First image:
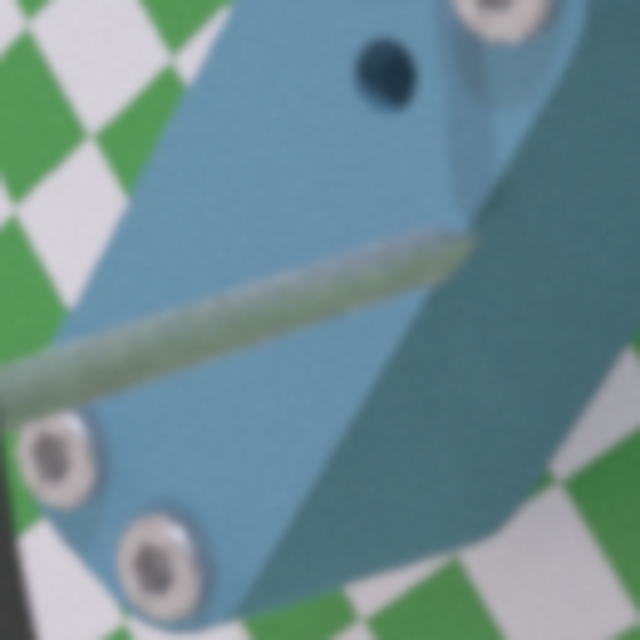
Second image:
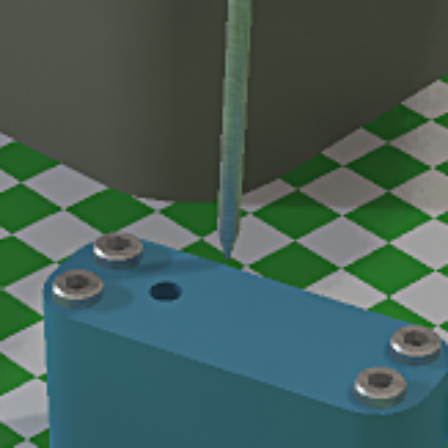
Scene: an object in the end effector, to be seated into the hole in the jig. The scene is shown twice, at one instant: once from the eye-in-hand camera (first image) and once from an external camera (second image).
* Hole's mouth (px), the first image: (385, 76)
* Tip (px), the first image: (477, 239)
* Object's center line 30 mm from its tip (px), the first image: (130, 356)
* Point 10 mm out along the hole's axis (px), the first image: (268, 94)
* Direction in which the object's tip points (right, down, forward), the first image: [0.71, -0.18, 0.68]
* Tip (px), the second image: (227, 259)
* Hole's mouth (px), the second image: (165, 291)
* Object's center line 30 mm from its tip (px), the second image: (237, 57)
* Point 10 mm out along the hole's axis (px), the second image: (164, 227)
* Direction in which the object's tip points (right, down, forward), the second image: [-0.10, 0.85, 0.51]
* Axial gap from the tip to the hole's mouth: 0.2 mm
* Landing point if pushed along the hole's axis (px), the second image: (227, 260)
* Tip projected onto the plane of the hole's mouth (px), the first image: (479, 238)

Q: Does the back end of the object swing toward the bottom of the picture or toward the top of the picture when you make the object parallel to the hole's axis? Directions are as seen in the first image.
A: Up

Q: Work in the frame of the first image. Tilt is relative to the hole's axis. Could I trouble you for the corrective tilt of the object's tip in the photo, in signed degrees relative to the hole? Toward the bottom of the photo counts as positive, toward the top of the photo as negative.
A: +4°

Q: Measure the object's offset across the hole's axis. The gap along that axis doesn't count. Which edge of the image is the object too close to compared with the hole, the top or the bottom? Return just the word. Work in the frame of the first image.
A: bottom

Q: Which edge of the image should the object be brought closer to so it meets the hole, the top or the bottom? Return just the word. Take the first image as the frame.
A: top

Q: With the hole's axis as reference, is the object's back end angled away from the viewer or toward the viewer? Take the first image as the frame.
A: Toward

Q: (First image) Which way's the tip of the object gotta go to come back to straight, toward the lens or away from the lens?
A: Toward

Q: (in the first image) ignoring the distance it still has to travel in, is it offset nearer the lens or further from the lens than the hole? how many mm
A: nearer the lens, 4.2 mm

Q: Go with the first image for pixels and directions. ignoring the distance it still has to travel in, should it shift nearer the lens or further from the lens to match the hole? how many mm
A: further from the lens, 4.2 mm
